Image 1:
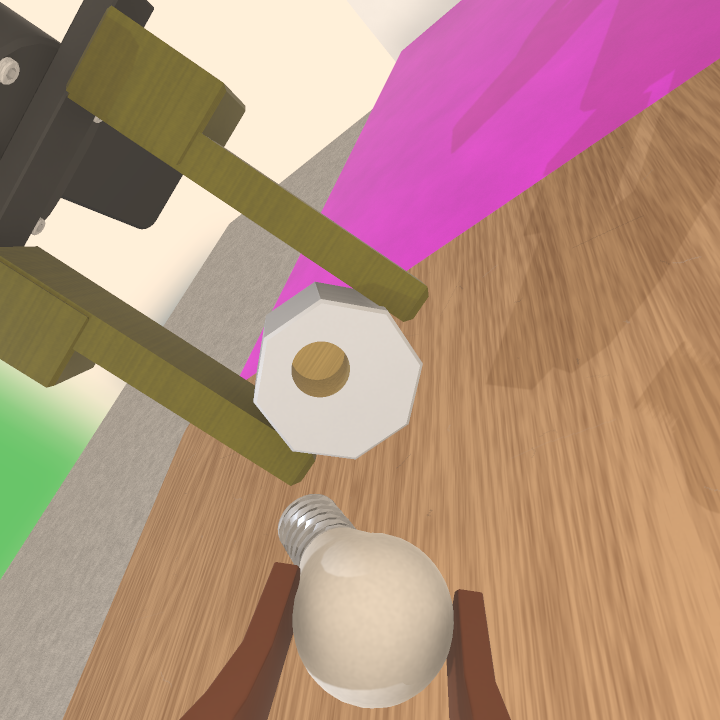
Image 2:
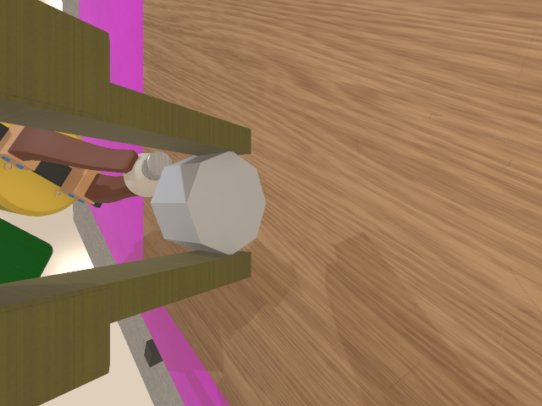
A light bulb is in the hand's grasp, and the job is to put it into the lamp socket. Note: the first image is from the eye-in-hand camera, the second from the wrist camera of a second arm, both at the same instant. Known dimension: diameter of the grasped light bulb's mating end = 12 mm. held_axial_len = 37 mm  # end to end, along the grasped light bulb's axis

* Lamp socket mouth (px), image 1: (320, 369)
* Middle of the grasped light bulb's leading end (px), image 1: (307, 521)
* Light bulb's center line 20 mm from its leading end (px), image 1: (355, 590)
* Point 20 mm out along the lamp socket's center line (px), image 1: (327, 402)
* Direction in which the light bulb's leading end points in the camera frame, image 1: [-0.43, -0.29, 0.85]
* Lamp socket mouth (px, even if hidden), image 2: (181, 204)
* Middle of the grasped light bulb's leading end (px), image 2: (160, 163)
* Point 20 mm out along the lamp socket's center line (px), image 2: (154, 204)
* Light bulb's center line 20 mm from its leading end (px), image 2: (149, 172)
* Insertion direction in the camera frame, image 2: [0.76, 0.00, -0.65]
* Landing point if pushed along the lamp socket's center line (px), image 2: (197, 157)
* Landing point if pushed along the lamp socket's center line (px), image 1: (302, 455)
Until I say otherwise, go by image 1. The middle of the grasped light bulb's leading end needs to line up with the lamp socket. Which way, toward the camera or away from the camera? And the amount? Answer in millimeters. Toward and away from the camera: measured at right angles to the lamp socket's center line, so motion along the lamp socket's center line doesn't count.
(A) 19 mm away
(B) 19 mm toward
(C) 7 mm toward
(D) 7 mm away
B
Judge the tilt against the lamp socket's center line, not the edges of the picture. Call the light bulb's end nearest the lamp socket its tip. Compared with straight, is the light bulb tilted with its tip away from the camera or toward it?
It's tilted with its tip toward the camera.
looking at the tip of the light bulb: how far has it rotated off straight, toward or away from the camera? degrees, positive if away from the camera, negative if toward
-4°
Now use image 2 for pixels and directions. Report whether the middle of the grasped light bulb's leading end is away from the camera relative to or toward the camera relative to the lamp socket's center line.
Away
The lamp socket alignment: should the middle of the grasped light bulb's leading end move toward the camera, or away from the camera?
Toward
